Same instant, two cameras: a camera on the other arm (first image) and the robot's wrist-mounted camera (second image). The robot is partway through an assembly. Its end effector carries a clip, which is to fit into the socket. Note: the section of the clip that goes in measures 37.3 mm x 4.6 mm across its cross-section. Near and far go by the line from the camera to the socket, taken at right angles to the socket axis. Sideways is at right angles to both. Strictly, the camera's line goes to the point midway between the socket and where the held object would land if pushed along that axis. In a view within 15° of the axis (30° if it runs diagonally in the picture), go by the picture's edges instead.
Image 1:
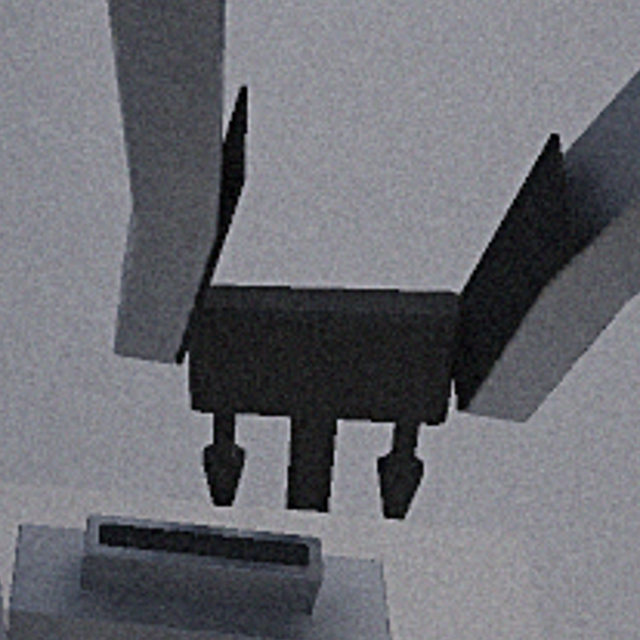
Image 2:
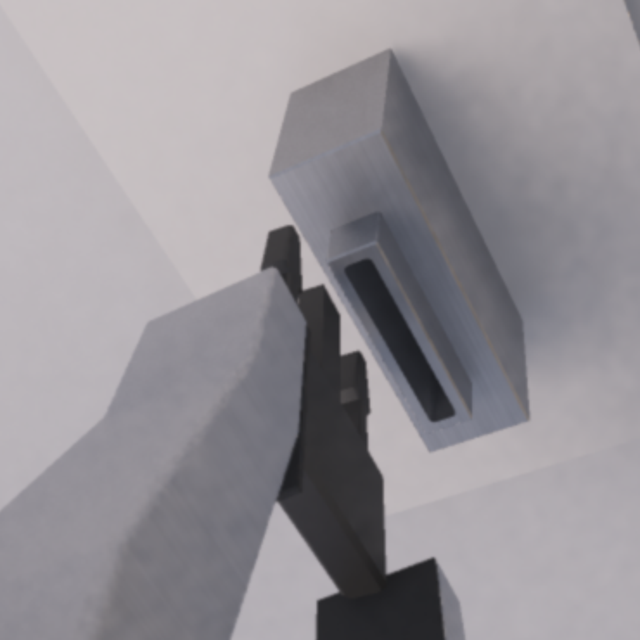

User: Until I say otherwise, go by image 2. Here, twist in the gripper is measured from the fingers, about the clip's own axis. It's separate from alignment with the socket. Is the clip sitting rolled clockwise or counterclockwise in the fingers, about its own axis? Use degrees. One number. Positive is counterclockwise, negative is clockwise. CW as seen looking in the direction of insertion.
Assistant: -4
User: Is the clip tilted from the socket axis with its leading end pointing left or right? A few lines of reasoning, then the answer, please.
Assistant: Leading end at (319, 301)
30 mm back along its center line: (317, 428)
If it were straight, that would be at (301, 411)
The difference has a component of 16.9 px right
At about 6.57 px/mm, that's 16.9 / 6.57 = 2.6 mm
Its back end leans asin(2.6 / 30) = 5° that way, so its leading end points left
Final answer: Left
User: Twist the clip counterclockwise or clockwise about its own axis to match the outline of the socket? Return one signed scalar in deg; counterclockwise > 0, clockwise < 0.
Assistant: 5
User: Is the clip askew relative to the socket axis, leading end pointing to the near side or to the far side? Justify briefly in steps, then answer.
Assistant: If it were straight, the clip would be seen about 34° from end-on
It's seen about 40° from end-on
Its back end leans 40 - 34 = 6° to the far side, so its leading end points to the near side
Final answer: Near side
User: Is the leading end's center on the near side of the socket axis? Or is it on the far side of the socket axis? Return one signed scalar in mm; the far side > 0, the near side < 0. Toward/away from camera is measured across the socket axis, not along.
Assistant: -11.5
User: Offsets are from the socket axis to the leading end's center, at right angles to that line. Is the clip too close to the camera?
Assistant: Yes.
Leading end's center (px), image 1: (307, 503)
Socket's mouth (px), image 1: (203, 544)
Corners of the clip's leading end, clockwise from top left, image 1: (214, 487), (404, 500), (405, 520), (212, 505)
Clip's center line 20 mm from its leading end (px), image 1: (313, 425)
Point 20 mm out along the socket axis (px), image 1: (219, 469)
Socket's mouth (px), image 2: (402, 344)
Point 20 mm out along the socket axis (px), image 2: (398, 413)
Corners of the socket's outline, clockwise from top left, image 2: (341, 267), (370, 256), (457, 415), (431, 423)
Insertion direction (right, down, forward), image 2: [0.07, -0.62, 0.78]
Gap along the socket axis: 6.2 mm
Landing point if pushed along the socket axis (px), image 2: (322, 281)
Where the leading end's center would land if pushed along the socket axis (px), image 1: (300, 525)
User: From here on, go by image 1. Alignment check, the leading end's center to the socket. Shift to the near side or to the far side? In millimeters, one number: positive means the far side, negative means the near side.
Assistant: -10.6
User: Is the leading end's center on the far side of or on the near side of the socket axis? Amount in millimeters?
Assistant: 10.6 mm to the far side
